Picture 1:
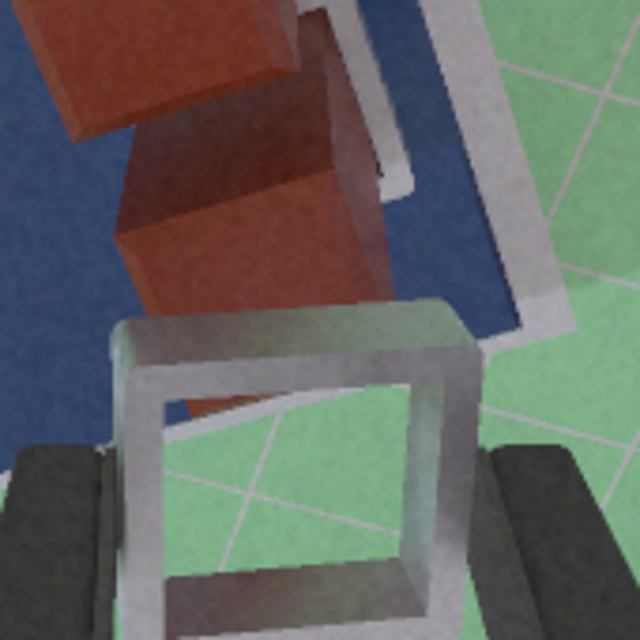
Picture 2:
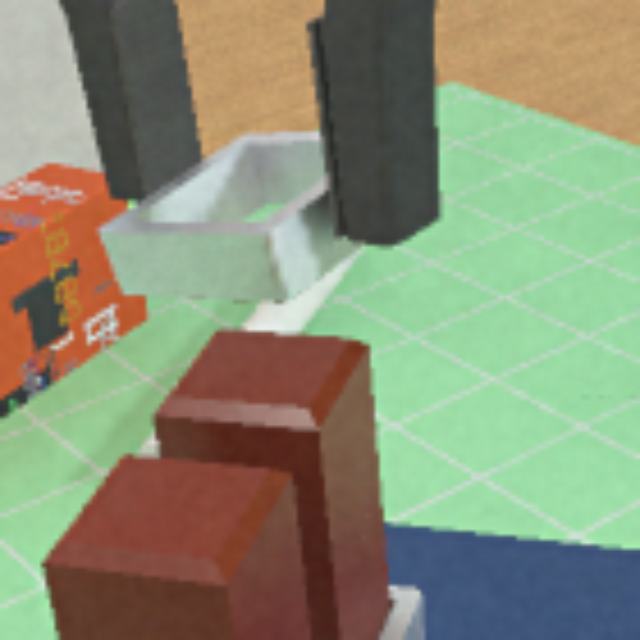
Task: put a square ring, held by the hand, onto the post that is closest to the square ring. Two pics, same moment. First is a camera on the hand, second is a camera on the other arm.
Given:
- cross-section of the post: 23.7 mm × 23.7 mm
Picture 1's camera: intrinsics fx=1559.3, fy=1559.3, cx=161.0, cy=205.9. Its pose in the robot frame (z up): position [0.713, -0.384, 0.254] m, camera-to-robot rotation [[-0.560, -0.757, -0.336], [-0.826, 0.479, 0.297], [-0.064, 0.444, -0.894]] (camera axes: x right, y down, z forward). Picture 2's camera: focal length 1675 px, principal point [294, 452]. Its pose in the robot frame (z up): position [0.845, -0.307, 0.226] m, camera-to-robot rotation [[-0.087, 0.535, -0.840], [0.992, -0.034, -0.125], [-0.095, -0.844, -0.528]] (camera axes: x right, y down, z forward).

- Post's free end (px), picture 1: [260, 309]
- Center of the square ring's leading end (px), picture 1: [279, 457]
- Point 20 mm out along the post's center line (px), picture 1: [258, 419]
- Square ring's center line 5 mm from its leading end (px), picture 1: [290, 485]
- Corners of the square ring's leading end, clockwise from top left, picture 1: [111, 318], [451, 296], [430, 583], [115, 611]
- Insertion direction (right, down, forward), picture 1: [0.06, -0.44, 0.89]
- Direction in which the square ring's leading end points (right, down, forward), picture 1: [-0.14, -0.37, 0.92]
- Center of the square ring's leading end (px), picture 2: [275, 244]
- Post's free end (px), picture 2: [262, 366]
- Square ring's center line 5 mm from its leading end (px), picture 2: [264, 211]
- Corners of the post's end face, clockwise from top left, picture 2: [220, 328], [350, 337], [307, 408], [169, 396]
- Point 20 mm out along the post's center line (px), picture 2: [246, 235]
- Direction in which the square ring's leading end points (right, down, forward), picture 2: [0.30, 0.84, 0.45]
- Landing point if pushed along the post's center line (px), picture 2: [285, 339]
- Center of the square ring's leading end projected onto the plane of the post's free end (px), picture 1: [278, 374]
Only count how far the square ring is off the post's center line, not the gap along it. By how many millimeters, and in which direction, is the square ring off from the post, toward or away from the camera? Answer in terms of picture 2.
7.2 mm away from the camera
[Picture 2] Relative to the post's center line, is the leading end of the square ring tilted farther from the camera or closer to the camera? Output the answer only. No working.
Closer
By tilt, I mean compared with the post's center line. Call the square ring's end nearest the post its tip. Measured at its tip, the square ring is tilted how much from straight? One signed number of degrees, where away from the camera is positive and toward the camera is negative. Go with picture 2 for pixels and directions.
-5°
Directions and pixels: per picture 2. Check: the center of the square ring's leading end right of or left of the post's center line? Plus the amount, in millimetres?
Right, 3.8 mm
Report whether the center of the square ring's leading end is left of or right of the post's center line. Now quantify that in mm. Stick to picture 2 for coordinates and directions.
Right, 3.8 mm
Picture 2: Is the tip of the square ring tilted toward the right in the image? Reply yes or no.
yes
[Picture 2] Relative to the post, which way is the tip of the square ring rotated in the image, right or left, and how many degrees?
Right, 12 degrees
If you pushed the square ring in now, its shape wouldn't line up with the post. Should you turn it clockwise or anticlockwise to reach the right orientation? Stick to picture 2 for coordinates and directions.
Turn it anticlockwise.
